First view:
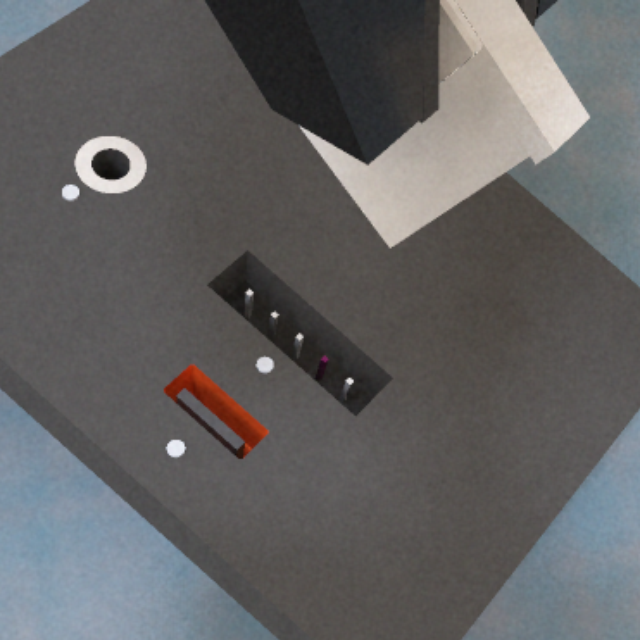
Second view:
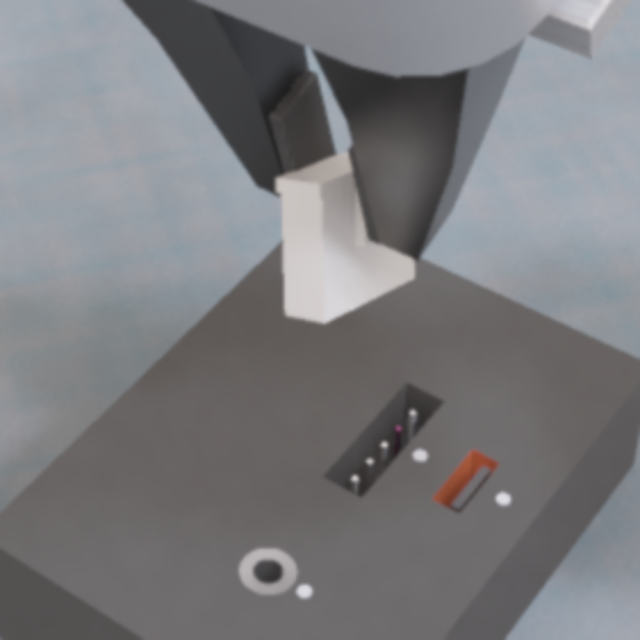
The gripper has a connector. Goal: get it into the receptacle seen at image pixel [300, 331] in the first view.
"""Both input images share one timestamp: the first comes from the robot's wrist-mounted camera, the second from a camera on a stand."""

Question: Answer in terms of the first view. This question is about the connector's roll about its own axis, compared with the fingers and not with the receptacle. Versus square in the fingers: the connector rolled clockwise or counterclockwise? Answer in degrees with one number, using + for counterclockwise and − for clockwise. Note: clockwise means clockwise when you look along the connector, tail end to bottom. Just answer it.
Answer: -3
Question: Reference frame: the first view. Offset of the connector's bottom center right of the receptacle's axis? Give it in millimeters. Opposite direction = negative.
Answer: -1.6
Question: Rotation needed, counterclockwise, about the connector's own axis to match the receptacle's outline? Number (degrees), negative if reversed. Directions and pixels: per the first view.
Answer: 0
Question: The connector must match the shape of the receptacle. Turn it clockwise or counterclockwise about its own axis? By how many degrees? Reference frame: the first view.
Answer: 0°
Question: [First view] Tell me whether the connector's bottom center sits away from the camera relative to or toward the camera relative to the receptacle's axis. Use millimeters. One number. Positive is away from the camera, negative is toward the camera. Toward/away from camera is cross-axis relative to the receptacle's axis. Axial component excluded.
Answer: 6.2
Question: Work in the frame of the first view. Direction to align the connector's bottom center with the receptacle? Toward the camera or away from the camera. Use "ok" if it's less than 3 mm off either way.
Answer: toward
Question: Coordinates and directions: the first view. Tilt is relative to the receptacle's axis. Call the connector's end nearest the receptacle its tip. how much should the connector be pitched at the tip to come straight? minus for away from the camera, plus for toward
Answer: -4°
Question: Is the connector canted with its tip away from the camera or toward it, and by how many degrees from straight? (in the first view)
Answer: Tip toward the camera, 4°
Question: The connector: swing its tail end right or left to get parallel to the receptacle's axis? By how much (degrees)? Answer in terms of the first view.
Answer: left, 26°
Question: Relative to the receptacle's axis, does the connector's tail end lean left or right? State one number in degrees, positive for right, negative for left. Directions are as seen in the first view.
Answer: 26
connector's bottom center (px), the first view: (327, 126)
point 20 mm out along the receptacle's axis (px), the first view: (318, 250)
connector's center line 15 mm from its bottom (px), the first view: (432, 30)
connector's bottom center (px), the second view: (351, 297)
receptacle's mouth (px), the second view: (384, 438)
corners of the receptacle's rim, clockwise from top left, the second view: (406, 382), (445, 401), (361, 498), (322, 476)
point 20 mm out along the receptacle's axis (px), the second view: (390, 347)
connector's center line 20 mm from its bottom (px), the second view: (348, 164)
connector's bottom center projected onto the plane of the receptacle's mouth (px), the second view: (344, 443)
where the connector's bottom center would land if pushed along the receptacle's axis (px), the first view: (297, 284)
